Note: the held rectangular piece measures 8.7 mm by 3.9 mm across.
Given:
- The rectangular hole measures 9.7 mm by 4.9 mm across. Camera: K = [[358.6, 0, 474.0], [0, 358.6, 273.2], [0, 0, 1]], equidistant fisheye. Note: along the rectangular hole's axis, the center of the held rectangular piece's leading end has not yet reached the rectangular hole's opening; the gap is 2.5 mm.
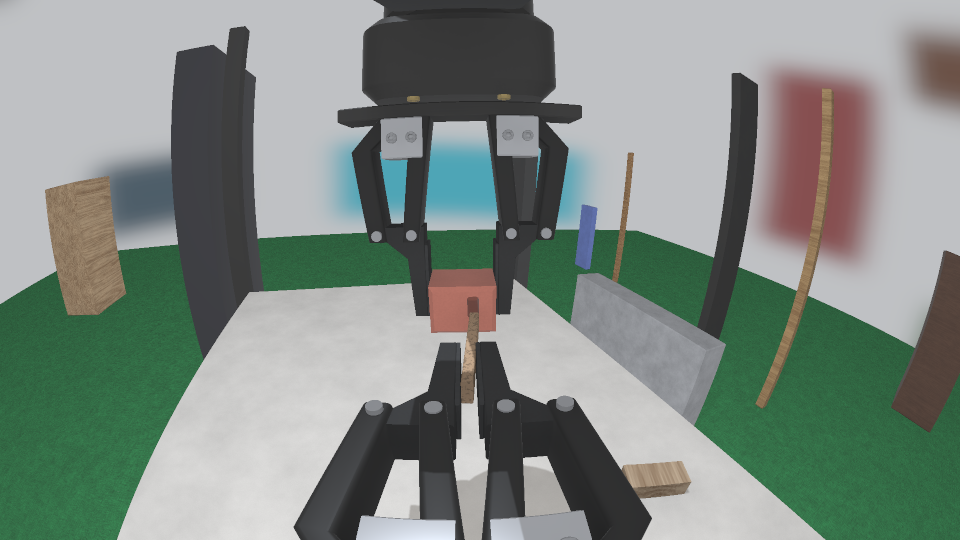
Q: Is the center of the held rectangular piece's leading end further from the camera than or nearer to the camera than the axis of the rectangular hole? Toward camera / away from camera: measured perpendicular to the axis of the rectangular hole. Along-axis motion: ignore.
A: further
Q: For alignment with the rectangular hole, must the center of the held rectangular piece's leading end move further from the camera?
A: no
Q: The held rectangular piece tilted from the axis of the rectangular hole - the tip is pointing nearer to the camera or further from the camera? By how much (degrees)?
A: 0°
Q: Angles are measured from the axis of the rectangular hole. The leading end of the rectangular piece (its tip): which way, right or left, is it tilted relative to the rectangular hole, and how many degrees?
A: Right, 4°
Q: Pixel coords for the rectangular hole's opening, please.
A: [473, 307]
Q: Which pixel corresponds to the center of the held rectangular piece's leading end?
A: [474, 321]
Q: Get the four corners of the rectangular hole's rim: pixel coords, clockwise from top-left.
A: [467, 296], [478, 296], [478, 317], [467, 317]
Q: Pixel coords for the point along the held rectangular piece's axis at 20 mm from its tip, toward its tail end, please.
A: [471, 345]
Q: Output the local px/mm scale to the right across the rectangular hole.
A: 2.3
